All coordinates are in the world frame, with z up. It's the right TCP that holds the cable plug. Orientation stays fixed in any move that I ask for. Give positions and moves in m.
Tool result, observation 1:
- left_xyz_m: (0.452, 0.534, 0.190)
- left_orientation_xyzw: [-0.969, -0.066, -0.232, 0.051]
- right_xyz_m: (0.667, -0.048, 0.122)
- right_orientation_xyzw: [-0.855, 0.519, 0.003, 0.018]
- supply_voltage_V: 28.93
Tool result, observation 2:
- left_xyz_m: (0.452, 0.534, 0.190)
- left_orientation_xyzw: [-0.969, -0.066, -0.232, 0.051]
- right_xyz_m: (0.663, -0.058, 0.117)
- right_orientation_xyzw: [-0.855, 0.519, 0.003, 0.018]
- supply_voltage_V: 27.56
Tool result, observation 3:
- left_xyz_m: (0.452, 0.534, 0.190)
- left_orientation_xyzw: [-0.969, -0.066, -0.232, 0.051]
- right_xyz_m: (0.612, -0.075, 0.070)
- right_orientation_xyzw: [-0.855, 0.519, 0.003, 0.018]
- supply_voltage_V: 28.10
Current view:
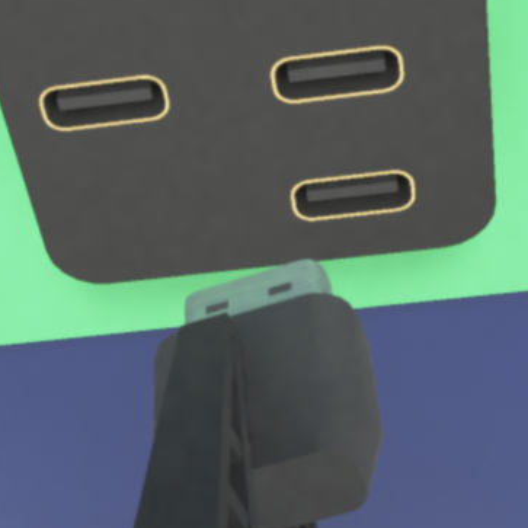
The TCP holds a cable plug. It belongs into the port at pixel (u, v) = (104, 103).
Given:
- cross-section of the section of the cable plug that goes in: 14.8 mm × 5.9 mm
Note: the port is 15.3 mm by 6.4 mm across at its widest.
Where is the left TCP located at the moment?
(0.452, 0.534, 0.190)
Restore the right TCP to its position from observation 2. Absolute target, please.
(0.663, -0.058, 0.117)
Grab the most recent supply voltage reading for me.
28.10 V
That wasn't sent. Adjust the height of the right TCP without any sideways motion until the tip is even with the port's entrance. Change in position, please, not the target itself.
(0.000, 0.000, -0.036)
